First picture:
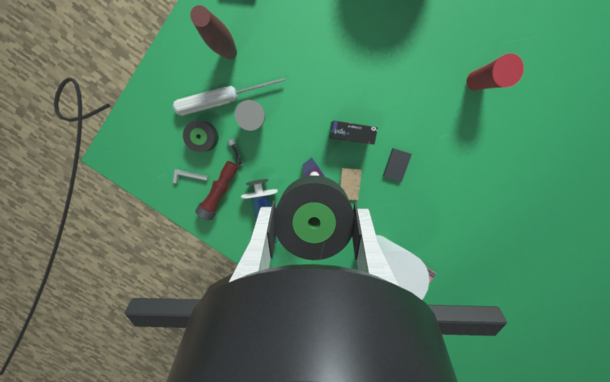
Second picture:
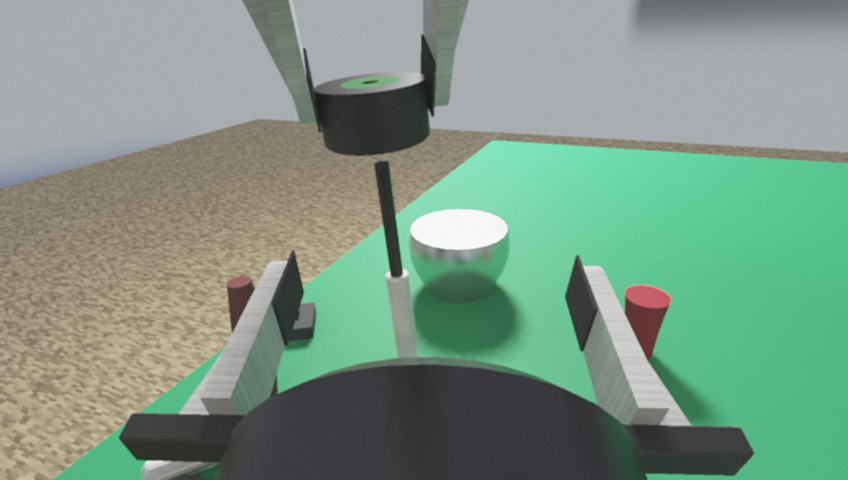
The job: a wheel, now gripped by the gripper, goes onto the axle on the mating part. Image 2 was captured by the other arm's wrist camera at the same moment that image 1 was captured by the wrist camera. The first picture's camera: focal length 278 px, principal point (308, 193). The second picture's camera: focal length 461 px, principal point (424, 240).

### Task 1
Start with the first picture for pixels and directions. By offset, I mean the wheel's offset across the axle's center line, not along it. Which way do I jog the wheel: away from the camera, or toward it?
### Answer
away
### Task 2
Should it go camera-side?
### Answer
No.
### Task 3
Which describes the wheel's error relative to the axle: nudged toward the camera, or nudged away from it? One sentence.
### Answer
It's nudged toward the camera.
